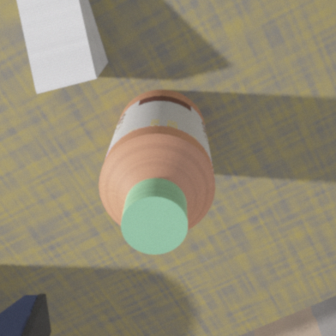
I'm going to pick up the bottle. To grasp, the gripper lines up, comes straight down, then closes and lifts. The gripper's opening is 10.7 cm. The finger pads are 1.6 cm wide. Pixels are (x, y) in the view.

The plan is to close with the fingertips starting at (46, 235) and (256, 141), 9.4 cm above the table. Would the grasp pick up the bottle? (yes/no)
yes
